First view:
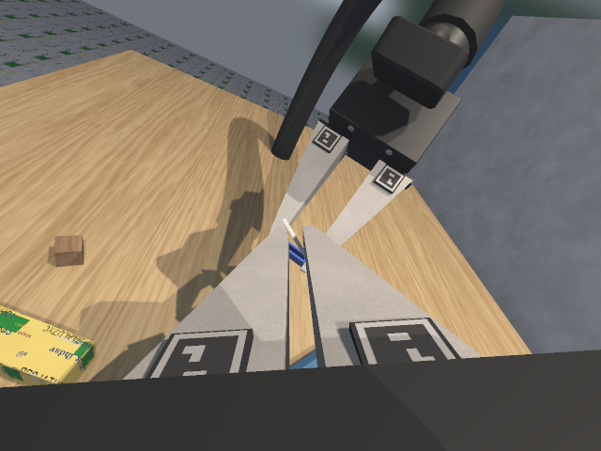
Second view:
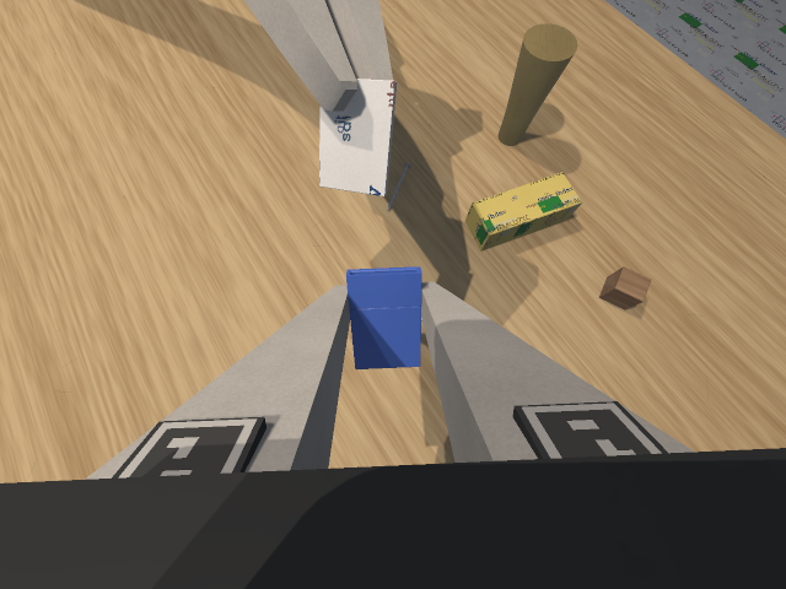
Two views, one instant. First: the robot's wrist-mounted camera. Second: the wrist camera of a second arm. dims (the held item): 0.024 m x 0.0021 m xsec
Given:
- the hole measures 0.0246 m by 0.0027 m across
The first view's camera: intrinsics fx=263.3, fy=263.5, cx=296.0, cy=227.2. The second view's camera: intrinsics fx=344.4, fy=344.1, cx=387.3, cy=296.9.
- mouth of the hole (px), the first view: (291, 248)
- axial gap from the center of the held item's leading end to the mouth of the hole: 2.97 cm

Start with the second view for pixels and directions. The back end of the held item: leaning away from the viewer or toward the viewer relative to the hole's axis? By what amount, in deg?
3 degrees away

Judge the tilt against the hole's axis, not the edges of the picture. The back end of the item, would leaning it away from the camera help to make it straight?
No
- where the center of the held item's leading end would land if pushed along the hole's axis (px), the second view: (358, 272)

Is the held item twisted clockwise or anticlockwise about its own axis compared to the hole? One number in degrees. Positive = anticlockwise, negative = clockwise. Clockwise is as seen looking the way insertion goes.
-23
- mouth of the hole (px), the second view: (383, 271)
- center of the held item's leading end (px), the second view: (352, 191)
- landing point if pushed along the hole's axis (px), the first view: (301, 255)

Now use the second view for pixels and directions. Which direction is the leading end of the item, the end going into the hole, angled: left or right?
left
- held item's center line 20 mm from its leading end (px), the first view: (297, 241)
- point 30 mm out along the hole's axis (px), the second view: (380, 189)
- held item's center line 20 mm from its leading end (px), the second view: (355, 124)
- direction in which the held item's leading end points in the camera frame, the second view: [-0.09, 0.90, 0.42]
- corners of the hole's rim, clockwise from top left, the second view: (351, 271), (416, 268), (417, 271), (350, 274)
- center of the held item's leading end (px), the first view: (302, 248)
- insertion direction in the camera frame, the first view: [0.01, 0.25, 0.97]

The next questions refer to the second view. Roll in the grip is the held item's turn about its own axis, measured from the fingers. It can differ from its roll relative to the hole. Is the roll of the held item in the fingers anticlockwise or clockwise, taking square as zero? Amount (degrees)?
27 degrees anticlockwise
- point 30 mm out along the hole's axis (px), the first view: (289, 240)
